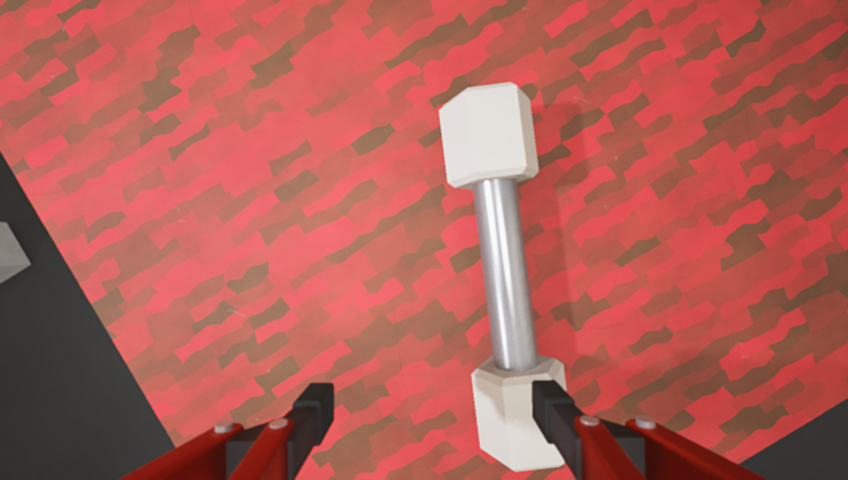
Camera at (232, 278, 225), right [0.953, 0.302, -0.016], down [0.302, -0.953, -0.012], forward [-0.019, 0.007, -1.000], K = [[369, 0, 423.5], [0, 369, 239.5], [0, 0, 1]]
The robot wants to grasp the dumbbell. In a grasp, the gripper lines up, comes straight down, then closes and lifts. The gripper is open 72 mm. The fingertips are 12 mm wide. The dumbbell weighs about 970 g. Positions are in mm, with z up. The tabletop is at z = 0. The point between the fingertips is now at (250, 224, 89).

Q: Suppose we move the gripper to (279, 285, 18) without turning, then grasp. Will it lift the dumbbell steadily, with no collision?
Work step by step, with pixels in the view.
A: Open fingertips: (449, 259) and (579, 257)
Their height above the table: 18 mm
Way in: clear.
The fingers overlap it by 15 mm from their tips.
Width at the pads: 24 mm
Once gripped, the pads press on it head-on.
Weight: about 970 g
Center of mass: (505, 272), 8 mm horizontally from the middle of where it's gripped
The pads can hold that.
Answer: Yes
